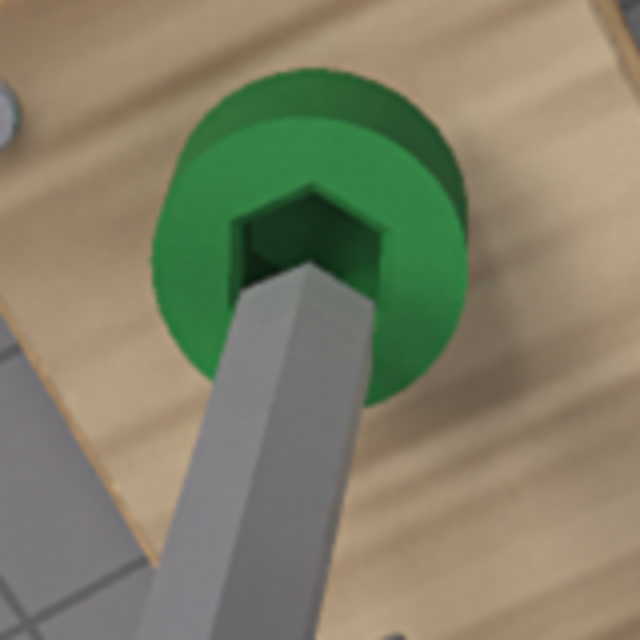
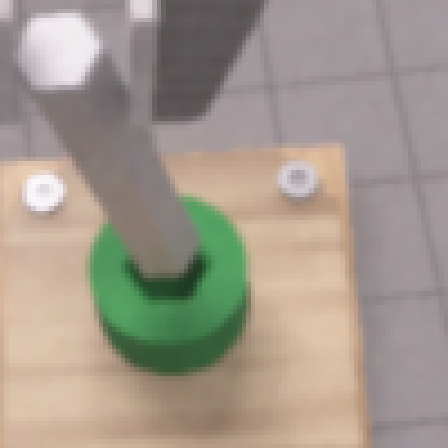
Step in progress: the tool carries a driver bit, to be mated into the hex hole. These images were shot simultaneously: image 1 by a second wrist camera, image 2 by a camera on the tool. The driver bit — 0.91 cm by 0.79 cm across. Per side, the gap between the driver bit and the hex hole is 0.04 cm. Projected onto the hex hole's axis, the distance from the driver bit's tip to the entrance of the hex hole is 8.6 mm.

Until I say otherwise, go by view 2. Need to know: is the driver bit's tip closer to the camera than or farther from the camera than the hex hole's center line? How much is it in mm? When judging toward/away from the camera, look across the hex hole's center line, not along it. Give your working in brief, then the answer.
View 2: tip at (163, 244), hex hole at (168, 266)
View 1: tip at (308, 326), hex hole at (310, 270)
Let g be the gap along the axis, d the offset away from view 2's camera, and s the offset to the right in view 2
s ≈ -0.1 mm
In view 2 it looks 2.6 mm out along the axis: 0.38 g + 0.92 d = 2.6
In view 1 it looks 3.4 mm out along the axis: 0.32 g - 0.71 d - 0.63 s = 3.4
Solving: g = 8.7 mm, d = -0.8 mm
Answer: Closer, 0.8 mm
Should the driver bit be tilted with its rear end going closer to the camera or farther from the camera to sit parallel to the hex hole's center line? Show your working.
Tip at (163, 244)
50 mm back along its center line: (72, 80)
If it were straight, that would be at (134, 34)
The difference has a component of 34.6 px closer to the camera
At about 9.34 px/mm, that's 34.6 / 9.34 = 3.7 mm
Its rear end leans asin(3.7 / 50) = 4° that way, so its tip points farther from the camera
Answer: Farther
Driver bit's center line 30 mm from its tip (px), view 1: (240, 592)
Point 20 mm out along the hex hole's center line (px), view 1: (292, 382)
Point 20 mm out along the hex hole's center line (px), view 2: (158, 198)
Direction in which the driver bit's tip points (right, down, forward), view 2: [0.20, 0.41, 0.89]
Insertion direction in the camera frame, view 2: [0.08, 0.49, 0.87]
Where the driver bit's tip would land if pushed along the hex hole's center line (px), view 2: (167, 272)
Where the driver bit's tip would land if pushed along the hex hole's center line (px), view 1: (315, 281)
